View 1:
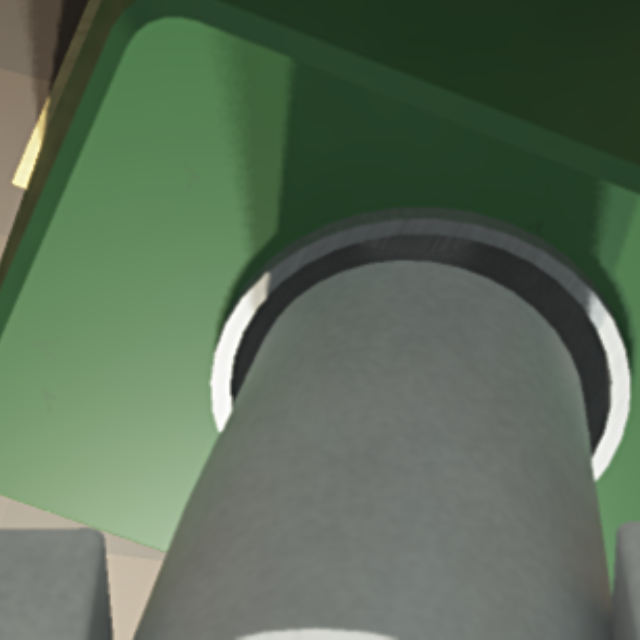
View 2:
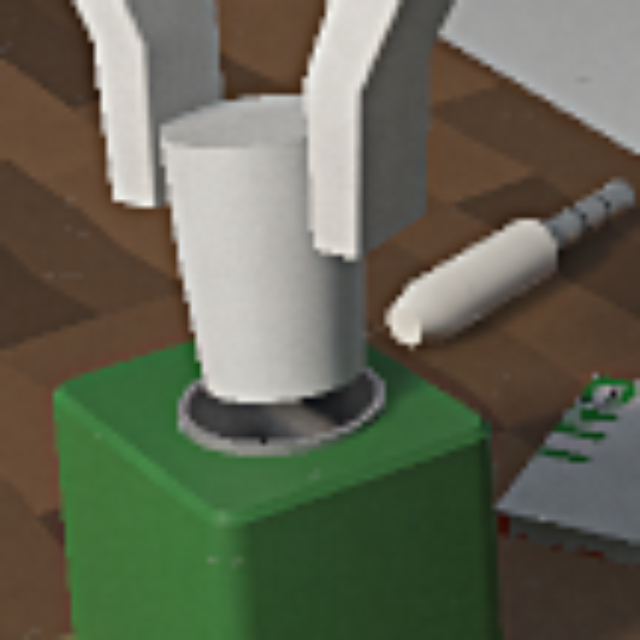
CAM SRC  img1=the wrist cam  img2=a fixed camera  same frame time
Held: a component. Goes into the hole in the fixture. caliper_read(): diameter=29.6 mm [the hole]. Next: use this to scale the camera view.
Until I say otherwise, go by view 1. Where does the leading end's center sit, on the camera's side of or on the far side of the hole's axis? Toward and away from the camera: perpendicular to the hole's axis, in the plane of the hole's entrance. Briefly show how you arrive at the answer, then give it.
View 1: leading end at x=416, y=406, hole at x=420, y=395
View 2: leading end at x=285, y=373, hole at x=281, y=399
Let g be the gap along the axis, d the offset away from view 1's camera, and s the offset to the right in view 1
s ≈ -0.3 mm
In view 1 it looks 0.8 mm out along the axis: 0.63 g + 0.78 d = 0.8
In view 2 it looks 3.8 mm out along the axis: 0.9 g - 0.34 d - 0.26 s = 3.8
Solving: g = 3.5 mm, d = -1.8 mm
=> Camera's side

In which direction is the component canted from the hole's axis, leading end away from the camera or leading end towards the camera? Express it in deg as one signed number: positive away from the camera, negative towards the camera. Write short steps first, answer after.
Leading end at x=416, y=406
20 mm back along its center line: x=388, y=591
If it were straight, that would be at x=419, y=608
The difference has a component of 15.8 px towards the camera
At about 11.82 px/mm, that's 15.8 / 11.82 = 1.3 mm
Its tail end leans asin(1.3 / 20) = 4° that way, so its leading end points away from the camera
=> 4

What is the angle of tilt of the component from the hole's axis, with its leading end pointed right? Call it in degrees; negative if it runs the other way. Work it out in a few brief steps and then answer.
Leading end at x=416, y=406
20 mm back along its center line: x=388, y=591
If it were straight, that would be at x=419, y=608
The difference has a component of 30.7 px left
At about 15.46 px/mm, that's 30.7 / 15.46 = 2.0 mm
Its tail end leans asin(2.0 / 20) = 6° that way, so its leading end points right
=> 6
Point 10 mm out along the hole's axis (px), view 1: x=421, y=485
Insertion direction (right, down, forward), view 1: [0.02, -0.40, 0.92]
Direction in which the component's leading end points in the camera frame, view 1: [0.13, -0.33, 0.93]
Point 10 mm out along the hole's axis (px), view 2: x=277, y=339
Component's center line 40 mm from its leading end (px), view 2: x=258, y=124
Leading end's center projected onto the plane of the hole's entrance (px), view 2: x=286, y=394
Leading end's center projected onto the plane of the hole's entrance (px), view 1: x=416, y=377

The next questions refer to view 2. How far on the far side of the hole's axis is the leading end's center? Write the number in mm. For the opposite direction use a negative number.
1.6
